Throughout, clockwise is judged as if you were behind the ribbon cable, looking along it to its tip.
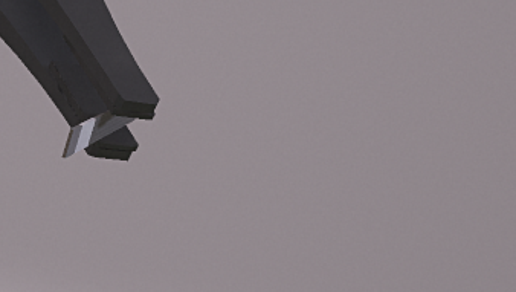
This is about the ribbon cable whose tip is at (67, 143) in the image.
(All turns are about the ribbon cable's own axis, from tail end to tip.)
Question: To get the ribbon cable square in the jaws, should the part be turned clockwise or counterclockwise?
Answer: counterclockwise
